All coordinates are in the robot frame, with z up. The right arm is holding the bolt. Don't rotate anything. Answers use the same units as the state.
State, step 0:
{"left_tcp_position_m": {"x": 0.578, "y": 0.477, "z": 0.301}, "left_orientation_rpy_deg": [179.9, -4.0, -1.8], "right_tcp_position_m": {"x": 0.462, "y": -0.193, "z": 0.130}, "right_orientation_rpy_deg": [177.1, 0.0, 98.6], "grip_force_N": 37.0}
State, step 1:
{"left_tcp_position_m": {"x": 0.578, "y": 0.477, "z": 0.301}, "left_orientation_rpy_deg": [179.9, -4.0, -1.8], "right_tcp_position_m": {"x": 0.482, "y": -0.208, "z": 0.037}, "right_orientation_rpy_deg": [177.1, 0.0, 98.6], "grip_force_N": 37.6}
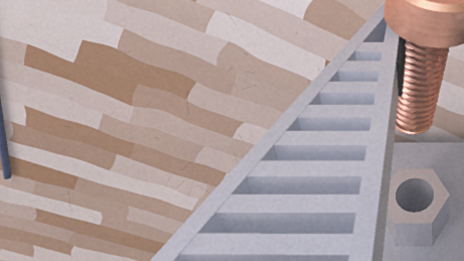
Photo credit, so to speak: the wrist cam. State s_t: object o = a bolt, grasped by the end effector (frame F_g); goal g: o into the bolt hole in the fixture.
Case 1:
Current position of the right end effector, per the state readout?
{"x": 0.482, "y": -0.208, "z": 0.037}
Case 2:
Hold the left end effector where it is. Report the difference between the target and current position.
{"x": 0.000, "y": 0.000, "z": 0.000}
